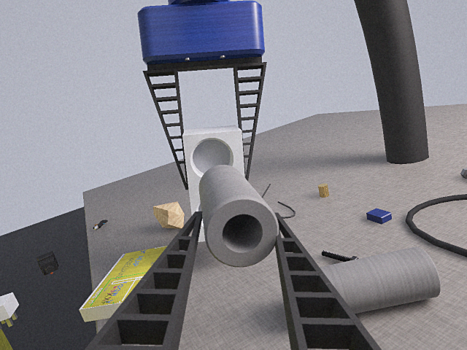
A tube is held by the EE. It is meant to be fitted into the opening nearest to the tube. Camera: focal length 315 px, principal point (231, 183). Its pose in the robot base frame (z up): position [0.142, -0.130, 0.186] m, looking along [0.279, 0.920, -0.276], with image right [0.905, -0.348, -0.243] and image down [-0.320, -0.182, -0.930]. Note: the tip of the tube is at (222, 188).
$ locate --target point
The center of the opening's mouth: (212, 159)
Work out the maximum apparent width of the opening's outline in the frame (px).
39 px

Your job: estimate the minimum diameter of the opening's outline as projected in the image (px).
38 px

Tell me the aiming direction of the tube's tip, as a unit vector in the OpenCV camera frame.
[-0.13, -0.22, 0.97]

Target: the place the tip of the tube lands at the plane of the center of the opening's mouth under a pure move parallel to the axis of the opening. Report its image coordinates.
(218, 170)

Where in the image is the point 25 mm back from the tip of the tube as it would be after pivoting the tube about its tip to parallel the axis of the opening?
(224, 197)

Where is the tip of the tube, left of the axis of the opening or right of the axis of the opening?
right

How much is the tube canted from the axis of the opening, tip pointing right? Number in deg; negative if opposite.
-2

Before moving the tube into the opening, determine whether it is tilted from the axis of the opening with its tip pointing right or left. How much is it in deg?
left, 2°

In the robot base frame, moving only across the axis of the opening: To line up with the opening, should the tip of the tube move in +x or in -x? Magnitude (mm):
-x, 3.1 mm

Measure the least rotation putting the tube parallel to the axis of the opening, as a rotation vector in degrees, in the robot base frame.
[2, -1, -3]

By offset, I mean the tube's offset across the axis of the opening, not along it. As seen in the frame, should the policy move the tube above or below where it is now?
Above

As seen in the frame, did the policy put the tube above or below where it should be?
Below

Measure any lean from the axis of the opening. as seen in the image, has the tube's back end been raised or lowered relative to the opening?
it's been raised.

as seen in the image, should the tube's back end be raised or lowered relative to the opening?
it should be lowered.

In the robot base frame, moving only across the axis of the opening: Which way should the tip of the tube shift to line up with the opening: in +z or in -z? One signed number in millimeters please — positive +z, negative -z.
12.6
